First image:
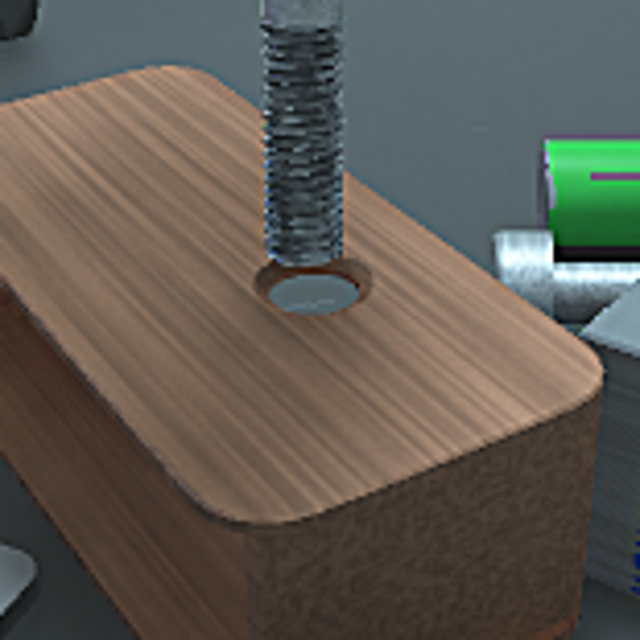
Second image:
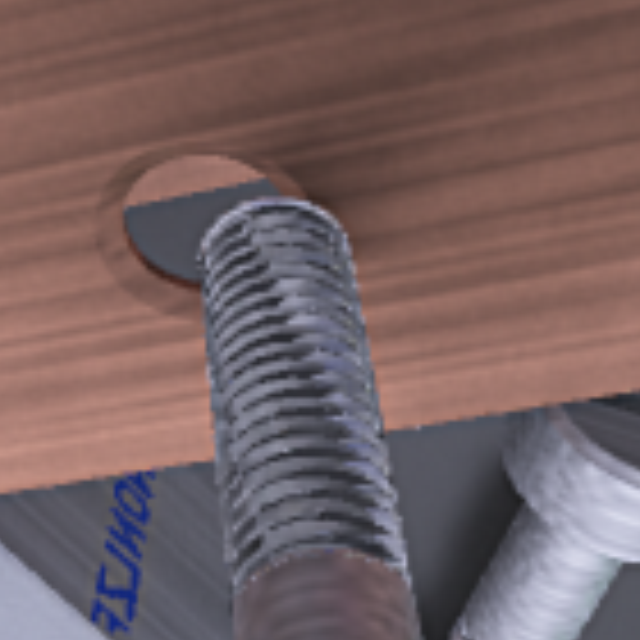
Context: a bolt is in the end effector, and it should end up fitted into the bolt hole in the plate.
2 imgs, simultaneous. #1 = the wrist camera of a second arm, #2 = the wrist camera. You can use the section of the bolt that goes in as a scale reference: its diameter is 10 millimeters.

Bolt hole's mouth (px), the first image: [313, 282]
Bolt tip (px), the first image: [303, 253]
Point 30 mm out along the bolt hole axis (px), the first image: [308, 56]
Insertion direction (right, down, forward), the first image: [0.01, 0.87, 0.50]
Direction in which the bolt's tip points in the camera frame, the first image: [0.00, 0.93, 0.36]
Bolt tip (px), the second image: [273, 251]
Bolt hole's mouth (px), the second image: [205, 234]
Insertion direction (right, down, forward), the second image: [0.17, -0.55, 0.82]
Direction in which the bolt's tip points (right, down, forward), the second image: [0.02, -0.59, 0.80]
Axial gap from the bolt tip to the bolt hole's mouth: 2 mm
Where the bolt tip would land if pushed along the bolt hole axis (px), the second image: [274, 237]
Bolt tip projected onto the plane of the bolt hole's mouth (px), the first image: [304, 264]

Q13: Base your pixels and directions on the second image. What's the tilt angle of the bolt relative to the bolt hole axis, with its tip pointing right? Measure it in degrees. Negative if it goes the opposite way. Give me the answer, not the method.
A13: -9

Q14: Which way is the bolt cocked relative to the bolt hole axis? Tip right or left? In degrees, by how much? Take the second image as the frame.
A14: Left, 9°

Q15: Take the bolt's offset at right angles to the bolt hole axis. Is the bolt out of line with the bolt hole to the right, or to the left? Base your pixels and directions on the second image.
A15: right

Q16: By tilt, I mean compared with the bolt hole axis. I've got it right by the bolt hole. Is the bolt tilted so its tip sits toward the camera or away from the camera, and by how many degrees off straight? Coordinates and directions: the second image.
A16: Tip toward the camera, 2°

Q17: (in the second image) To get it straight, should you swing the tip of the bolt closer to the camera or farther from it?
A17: farther
